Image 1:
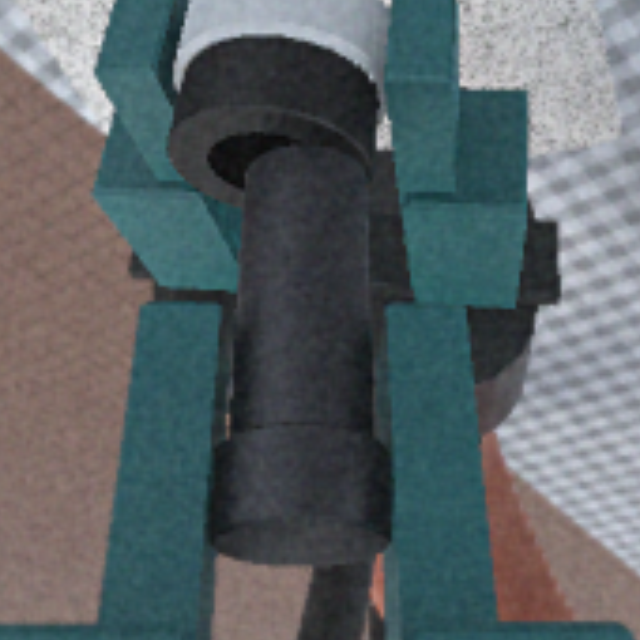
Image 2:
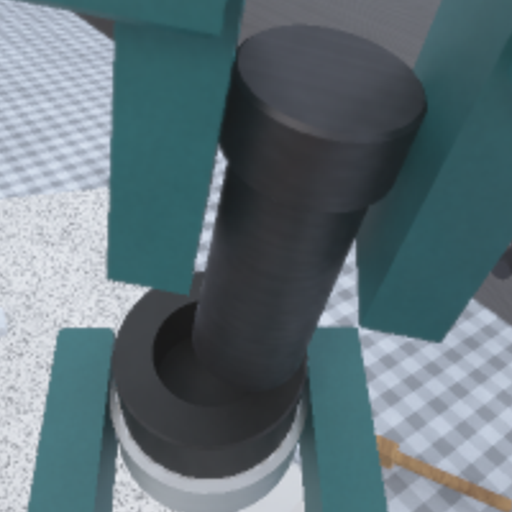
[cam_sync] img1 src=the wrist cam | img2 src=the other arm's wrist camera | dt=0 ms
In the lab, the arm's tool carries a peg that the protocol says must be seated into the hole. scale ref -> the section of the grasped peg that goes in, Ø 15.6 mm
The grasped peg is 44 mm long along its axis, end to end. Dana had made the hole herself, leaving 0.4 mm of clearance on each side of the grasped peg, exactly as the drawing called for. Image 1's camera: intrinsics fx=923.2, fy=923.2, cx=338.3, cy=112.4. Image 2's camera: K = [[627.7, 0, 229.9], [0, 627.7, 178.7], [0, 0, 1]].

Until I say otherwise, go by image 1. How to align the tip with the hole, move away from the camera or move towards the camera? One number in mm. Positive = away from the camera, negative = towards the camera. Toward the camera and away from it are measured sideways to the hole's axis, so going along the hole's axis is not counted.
+2
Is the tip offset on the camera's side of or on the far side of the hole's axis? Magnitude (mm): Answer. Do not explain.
Camera's side, 2 mm
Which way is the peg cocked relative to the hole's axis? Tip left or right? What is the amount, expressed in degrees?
Left, 6°
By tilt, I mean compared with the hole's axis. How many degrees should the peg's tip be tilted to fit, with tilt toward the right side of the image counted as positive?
6°
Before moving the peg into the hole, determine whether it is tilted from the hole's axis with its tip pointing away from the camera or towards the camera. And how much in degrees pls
Away, 5°
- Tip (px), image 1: [305, 180]
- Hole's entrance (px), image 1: [269, 166]
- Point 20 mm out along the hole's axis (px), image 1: [245, 311]
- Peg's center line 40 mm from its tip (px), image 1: [300, 508]
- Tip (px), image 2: [248, 338]
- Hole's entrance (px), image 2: [210, 349]
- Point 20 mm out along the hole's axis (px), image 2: [213, 266]
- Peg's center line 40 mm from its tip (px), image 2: [321, 105]
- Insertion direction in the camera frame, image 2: [-0.04, 0.68, 0.73]
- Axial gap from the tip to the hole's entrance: 2 mm
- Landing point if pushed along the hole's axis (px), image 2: [247, 346]
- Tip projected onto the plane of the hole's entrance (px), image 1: [307, 166]
